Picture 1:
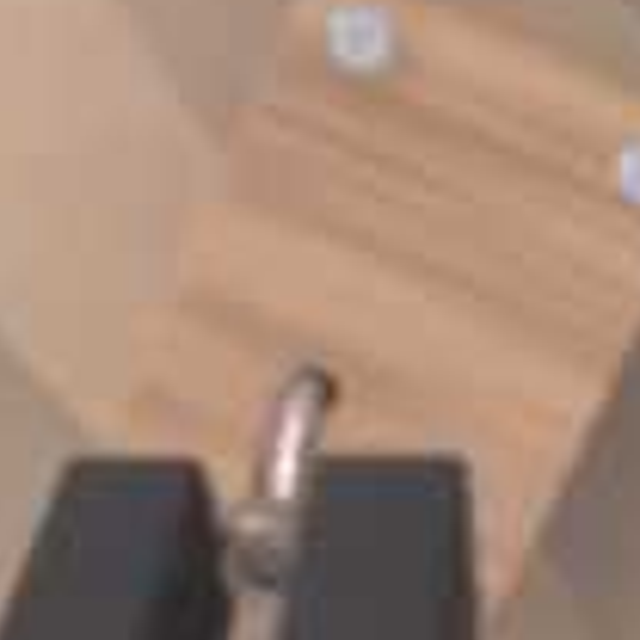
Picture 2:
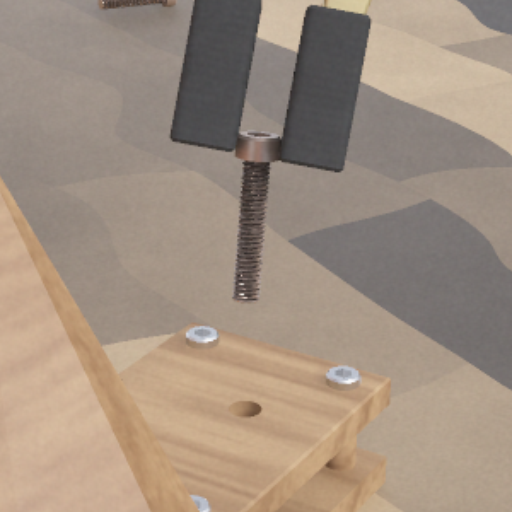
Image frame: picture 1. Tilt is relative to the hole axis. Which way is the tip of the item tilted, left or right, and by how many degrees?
Right, 3 degrees
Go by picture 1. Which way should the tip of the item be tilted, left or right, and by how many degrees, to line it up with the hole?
Left, 3 degrees
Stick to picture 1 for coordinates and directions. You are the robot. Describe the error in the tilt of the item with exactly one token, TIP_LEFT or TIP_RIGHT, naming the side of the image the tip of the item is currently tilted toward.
TIP_RIGHT
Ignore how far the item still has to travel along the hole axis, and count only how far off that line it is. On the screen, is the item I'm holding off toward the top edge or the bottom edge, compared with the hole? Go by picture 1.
top
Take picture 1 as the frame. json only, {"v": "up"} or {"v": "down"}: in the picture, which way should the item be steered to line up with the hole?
{"v": "down"}
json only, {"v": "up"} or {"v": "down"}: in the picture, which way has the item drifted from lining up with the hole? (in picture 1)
{"v": "up"}
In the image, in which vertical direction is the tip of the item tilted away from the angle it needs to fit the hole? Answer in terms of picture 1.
Up
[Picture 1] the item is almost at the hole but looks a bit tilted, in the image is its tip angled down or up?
its tip is angled up.
